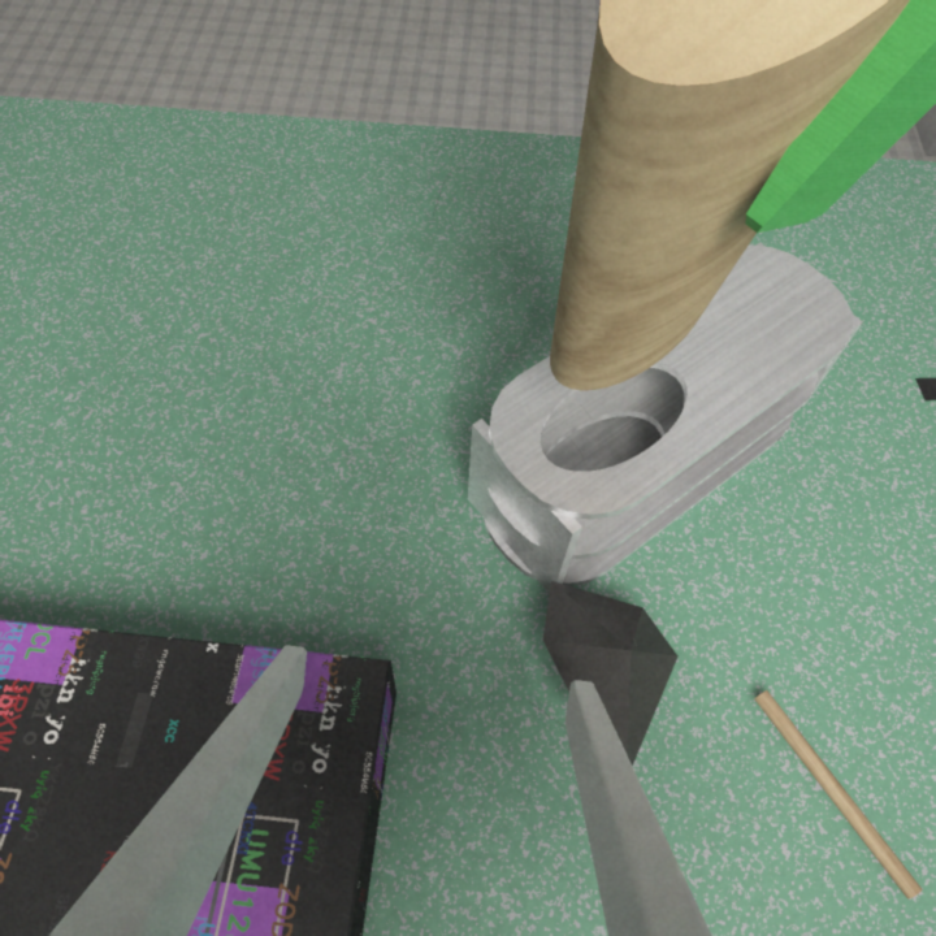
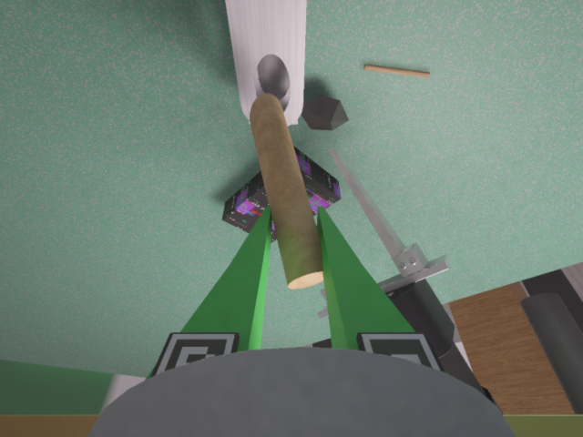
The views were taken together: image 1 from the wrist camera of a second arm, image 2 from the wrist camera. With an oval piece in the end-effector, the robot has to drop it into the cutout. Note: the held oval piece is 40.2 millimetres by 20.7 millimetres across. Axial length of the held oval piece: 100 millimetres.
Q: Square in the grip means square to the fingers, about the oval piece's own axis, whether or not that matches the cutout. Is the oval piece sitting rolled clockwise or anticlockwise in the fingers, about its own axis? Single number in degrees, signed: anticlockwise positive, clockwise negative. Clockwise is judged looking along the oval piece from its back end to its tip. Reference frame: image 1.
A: -2

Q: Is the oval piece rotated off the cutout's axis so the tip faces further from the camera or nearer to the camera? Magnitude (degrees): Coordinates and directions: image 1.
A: 22° further

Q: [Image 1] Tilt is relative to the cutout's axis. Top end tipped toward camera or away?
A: toward

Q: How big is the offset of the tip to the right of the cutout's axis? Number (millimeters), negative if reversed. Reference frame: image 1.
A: -3.1

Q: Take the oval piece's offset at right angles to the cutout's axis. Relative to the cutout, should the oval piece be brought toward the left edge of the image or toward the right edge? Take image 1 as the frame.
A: It should be brought toward the right edge.
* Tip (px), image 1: (630, 320)
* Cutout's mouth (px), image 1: (615, 413)
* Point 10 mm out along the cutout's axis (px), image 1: (623, 389)
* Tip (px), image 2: (266, 119)
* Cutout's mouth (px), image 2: (272, 88)
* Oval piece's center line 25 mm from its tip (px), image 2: (275, 152)
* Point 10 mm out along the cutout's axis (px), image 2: (272, 96)
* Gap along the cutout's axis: 33.4 mm
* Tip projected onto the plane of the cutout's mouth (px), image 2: (269, 91)
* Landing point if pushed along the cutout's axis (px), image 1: (602, 411)

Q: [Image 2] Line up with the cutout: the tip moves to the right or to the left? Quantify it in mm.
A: 2.1 mm right
